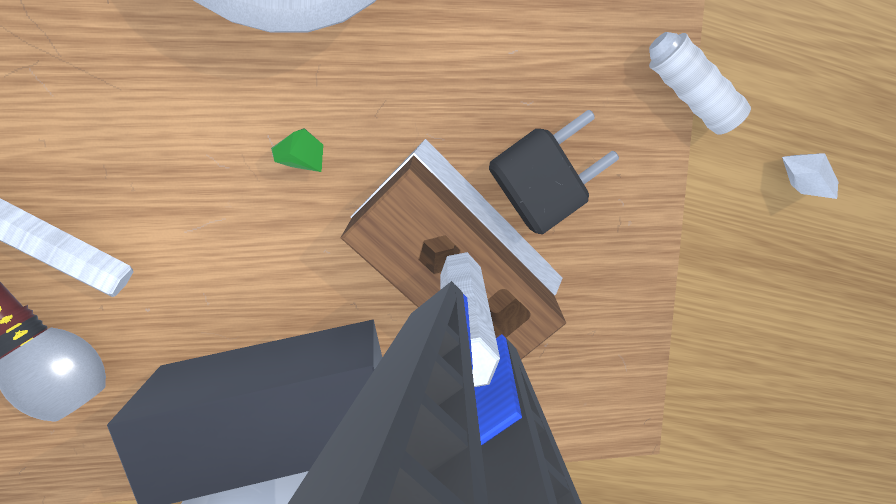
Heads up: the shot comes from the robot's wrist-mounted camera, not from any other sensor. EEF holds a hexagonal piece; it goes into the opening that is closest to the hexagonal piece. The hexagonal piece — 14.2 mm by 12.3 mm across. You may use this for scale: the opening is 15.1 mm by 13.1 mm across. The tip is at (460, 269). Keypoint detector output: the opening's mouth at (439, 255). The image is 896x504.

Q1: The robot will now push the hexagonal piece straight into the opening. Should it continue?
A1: Not yet. Tilt the hexagonal piece's back end 4 degrees away from the camera, pivoting on its tip. Twist it 3 degrees counterclockwise, as seen from its back end. Shift the hexagonal piece 7 mm left and 4 mm towards the camera. Then slide it straight in.
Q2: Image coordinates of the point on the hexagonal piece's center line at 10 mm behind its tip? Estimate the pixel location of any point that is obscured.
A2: (461, 279)
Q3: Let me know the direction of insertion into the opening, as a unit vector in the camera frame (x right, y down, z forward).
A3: [0.01, -0.36, 0.93]
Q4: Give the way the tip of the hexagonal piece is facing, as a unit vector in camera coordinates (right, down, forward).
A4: [0.00, -0.30, 0.96]
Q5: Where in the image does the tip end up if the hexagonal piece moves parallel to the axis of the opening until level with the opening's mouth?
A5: (460, 266)
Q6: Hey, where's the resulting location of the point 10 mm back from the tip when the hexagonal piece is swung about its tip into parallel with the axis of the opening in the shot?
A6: (461, 281)
